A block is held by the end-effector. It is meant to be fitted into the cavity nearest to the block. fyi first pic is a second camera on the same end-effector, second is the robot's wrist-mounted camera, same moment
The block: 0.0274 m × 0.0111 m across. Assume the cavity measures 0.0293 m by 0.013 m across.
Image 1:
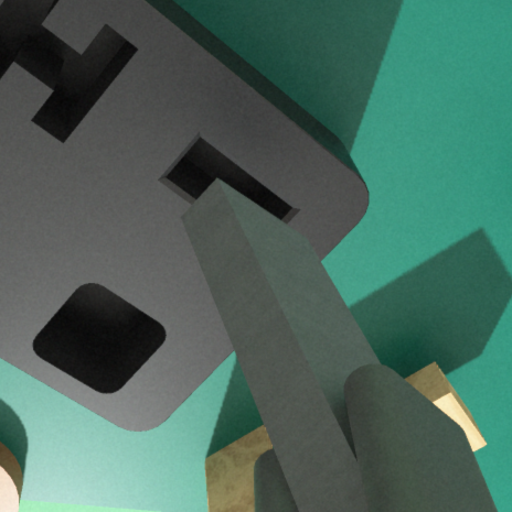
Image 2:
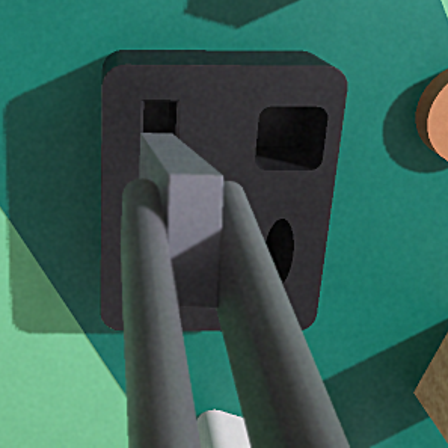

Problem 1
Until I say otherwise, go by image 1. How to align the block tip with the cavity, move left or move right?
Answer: left
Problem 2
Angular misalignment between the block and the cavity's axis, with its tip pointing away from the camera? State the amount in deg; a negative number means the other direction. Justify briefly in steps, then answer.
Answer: Tip at [245, 227]
50 mm back along its center line: [332, 400]
If it were straight, that would be at [276, 367]
The difference has a component of 50.5 px away from the camera
At about 5.01 px/mm, that's 50.5 / 5.01 = 10.1 mm
Its back end leans asin(10.1 / 50) = 12° that way, so its tip points toward the camera
=> -12
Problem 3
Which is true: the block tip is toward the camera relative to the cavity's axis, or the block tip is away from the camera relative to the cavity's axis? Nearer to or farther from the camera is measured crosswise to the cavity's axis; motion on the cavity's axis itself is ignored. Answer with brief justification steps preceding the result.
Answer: Image 1: tip at [245, 227], cavity at [230, 194]
Image 2: tip at [155, 172], cavity at [159, 138]
Let g be the gap along the axis, d the offset away from image 1's camera, and s the offset to the right in image 1
s ≈ 1.8 mm
In image 1 it looks 7.2 mm out along the axis: 0.41 g + 0.91 d - 0.01 s = 7.2
In image 2 it looks 11.1 mm out along the axis: 0.38 g - 0.53 d - 0.76 s = 11.1
Solving: g = 26.9 mm, d = -4.2 mm
=> toward
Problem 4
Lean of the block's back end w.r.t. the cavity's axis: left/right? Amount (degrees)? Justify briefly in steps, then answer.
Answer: Tip at [245, 227]
50 mm back along its center line: [332, 400]
If it were straight, that would be at [276, 367]
The difference has a component of 49.4 px right
At about 6.26 px/mm, that's 49.4 / 6.26 = 7.9 mm
Its back end leans asin(7.9 / 50) = 9° that way, so its tip points left
=> right, 9°
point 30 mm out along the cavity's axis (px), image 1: [242, 253]
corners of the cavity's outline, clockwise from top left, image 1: [200, 138], [293, 209], [258, 247], [165, 179]
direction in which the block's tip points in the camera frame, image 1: [-0.28, -0.59, 0.76]
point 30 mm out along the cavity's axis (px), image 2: [168, 170]
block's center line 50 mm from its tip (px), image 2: [174, 206]
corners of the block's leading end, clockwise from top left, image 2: [140, 132], [172, 133], [169, 211], [138, 210]
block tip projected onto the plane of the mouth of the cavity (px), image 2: [149, 143]
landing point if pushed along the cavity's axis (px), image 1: [234, 177]
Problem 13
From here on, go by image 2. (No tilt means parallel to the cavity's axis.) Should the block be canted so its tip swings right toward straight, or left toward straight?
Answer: Right
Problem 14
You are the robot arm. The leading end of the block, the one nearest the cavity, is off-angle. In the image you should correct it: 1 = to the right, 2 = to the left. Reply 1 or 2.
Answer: 1
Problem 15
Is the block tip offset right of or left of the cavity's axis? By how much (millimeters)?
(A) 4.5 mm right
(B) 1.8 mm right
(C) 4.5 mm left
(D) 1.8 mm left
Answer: C
